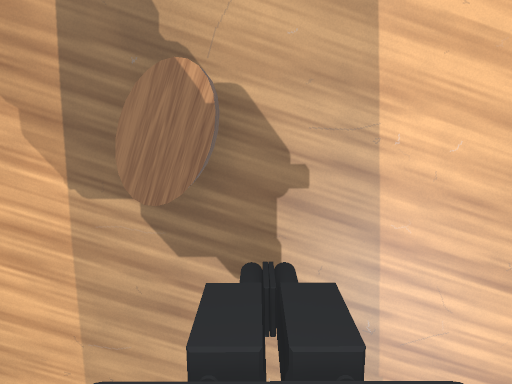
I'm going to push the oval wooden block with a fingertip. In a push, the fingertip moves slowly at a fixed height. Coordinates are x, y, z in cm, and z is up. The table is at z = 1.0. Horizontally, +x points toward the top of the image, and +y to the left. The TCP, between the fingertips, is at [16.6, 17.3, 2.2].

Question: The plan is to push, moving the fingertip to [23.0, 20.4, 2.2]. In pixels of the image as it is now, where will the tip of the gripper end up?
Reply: [198, 143]

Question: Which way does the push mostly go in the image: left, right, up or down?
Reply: up

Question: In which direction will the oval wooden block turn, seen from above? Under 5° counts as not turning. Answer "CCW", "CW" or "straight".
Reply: CCW
